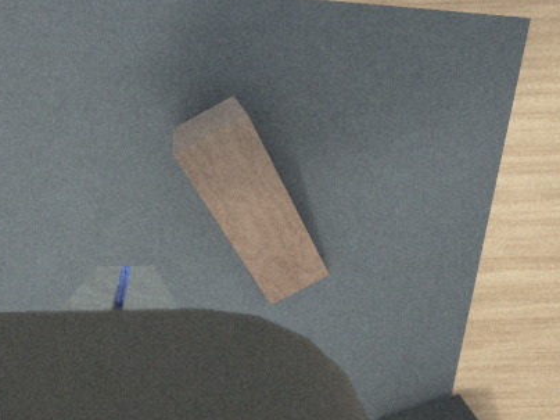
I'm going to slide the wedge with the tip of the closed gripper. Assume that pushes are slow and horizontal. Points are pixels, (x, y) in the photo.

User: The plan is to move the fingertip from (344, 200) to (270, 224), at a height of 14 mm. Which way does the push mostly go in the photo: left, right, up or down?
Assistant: left

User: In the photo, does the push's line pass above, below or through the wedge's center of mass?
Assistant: Below it

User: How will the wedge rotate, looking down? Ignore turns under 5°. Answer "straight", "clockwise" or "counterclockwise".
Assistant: clockwise
